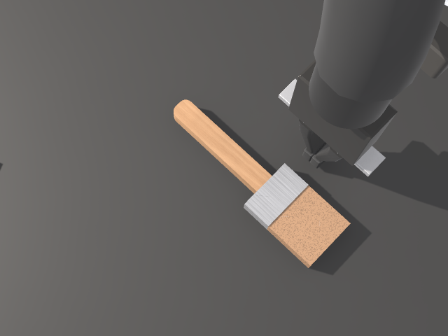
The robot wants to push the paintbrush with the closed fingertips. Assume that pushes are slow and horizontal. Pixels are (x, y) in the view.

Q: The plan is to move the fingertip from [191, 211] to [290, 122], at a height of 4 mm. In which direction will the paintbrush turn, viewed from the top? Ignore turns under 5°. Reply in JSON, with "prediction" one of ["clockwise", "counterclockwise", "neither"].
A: {"prediction": "clockwise"}
